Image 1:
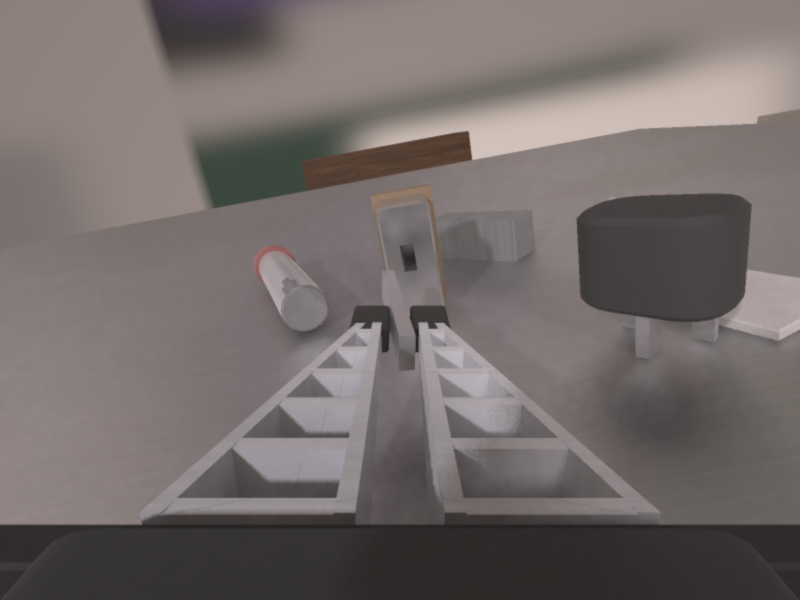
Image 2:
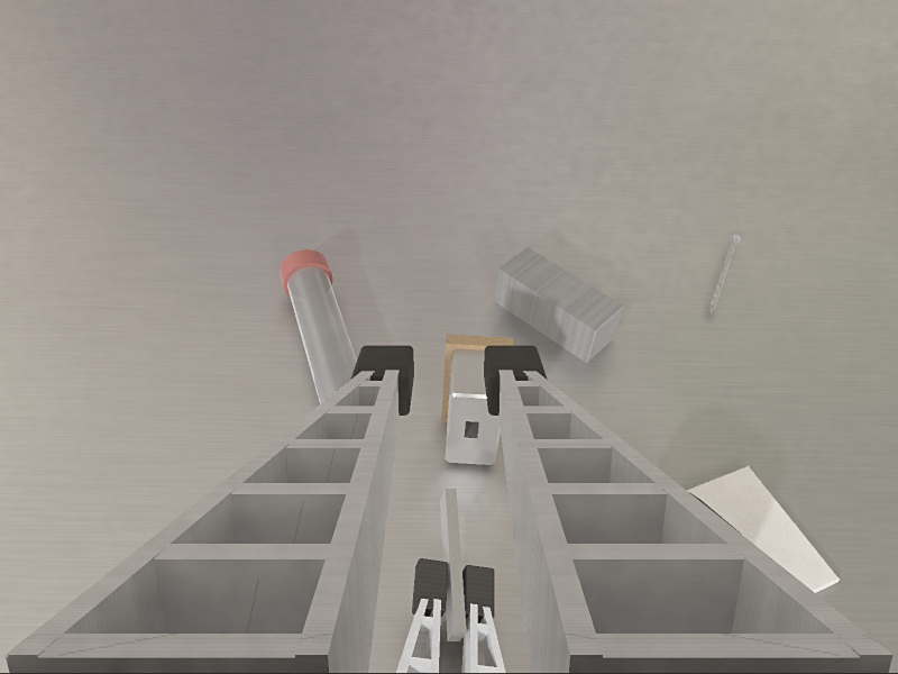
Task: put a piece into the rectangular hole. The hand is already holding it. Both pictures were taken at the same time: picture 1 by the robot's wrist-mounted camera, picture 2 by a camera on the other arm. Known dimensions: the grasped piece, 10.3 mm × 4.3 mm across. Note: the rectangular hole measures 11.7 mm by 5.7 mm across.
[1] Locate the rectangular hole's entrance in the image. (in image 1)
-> [408, 258]
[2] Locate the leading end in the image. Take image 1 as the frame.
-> [387, 283]
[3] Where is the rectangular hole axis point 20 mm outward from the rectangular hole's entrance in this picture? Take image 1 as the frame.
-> [409, 271]
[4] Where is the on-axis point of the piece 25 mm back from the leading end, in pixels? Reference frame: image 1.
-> [395, 311]
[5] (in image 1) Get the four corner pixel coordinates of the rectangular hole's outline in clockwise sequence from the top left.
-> [399, 245], [413, 243], [417, 270], [404, 272]
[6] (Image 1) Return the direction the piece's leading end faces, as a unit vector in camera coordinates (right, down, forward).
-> [-0.12, -0.38, 0.92]
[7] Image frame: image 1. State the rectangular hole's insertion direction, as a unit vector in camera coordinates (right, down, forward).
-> [0.00, -0.33, 0.94]
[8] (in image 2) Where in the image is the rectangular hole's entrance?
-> [471, 429]
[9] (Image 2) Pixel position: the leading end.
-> [447, 494]
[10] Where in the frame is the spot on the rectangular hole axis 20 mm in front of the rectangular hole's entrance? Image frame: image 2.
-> [470, 472]
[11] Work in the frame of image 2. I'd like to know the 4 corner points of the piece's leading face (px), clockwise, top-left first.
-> [445, 488], [456, 488], [450, 500], [439, 500]
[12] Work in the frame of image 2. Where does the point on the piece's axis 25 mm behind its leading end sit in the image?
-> [452, 558]
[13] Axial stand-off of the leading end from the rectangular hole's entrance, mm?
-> 30 mm
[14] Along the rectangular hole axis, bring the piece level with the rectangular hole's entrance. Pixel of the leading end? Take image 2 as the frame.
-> [451, 429]
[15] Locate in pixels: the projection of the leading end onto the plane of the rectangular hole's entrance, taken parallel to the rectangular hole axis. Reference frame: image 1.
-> [389, 262]
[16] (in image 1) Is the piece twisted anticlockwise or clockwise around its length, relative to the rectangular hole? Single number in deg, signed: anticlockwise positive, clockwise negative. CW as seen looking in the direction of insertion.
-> -10
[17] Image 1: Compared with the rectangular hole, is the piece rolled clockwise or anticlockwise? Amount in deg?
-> 10° clockwise
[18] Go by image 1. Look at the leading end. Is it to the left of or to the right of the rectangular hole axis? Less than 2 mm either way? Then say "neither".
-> left
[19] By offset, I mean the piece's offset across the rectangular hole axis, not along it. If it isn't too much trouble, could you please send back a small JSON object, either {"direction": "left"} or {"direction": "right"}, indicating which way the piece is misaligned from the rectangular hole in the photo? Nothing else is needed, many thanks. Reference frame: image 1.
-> {"direction": "left"}
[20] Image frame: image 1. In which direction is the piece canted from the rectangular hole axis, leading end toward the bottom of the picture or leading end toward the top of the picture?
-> up
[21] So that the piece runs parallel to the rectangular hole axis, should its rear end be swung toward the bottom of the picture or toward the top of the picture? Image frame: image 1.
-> up
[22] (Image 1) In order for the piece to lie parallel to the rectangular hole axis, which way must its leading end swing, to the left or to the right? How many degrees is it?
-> 7° right
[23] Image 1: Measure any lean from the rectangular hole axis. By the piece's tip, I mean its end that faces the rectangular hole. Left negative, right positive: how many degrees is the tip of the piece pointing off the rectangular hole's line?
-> -7°
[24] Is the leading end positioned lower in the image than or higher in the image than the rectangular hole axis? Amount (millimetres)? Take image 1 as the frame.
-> 2 mm lower
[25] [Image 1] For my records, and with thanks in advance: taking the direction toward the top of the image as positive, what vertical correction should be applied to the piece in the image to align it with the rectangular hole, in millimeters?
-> +2 mm
